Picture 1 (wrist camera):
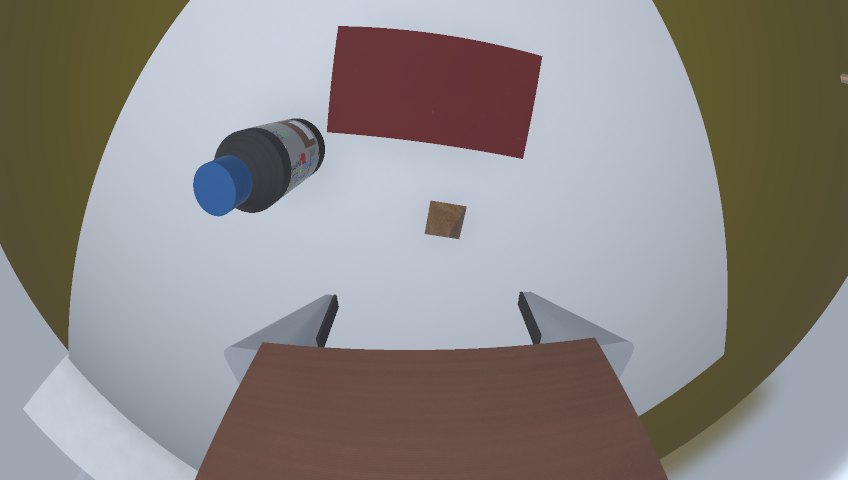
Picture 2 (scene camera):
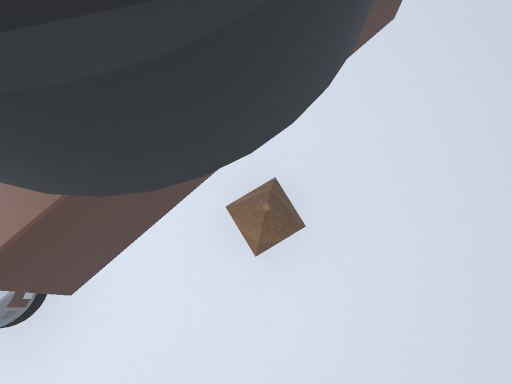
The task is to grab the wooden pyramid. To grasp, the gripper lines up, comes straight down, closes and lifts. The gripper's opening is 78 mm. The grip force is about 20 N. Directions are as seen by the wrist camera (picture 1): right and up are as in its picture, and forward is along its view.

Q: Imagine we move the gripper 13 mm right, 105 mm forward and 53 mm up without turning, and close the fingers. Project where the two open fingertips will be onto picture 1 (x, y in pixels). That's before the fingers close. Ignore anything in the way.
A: [391, 204] and [494, 202]

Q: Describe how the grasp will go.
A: The fingers miss it, and close on air.

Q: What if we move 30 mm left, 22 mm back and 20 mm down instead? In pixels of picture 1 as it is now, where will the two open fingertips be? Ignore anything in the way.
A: [256, 355] and [452, 364]

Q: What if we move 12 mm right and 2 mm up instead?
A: [364, 297] and [544, 292]
